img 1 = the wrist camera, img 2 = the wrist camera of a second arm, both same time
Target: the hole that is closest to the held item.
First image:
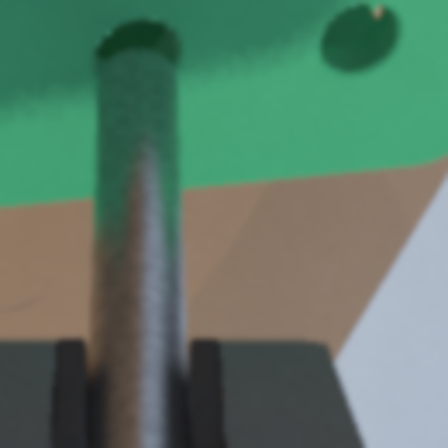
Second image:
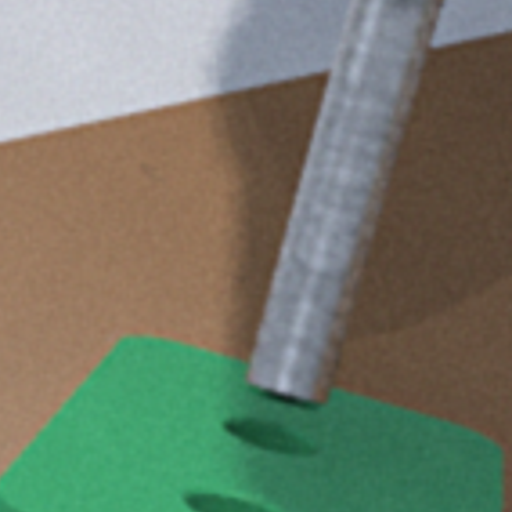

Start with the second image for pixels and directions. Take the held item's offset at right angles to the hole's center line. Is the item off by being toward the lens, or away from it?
Away from the lens, 0.6 mm.
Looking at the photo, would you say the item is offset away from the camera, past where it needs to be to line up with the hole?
Yes
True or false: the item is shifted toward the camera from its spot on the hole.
False
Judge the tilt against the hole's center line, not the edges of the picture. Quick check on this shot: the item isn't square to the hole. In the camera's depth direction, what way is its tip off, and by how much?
Toward the camera, 14°
